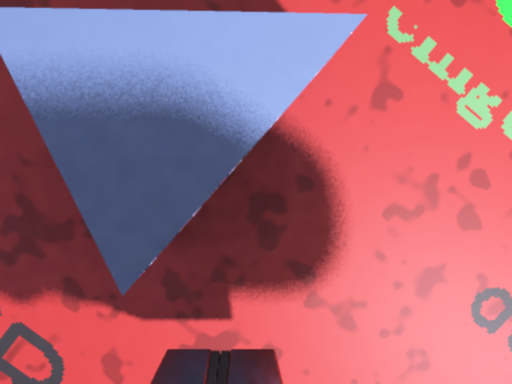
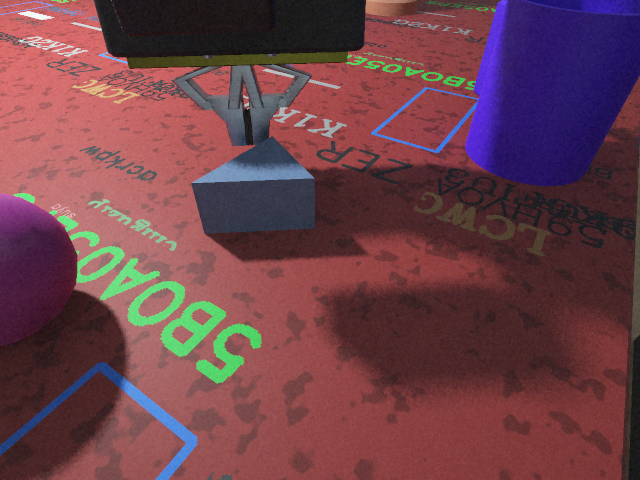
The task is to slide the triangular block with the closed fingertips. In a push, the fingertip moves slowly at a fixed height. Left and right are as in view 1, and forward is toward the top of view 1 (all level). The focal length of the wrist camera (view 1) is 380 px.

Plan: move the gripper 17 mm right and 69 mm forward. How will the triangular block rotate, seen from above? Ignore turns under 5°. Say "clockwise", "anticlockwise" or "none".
anticlockwise
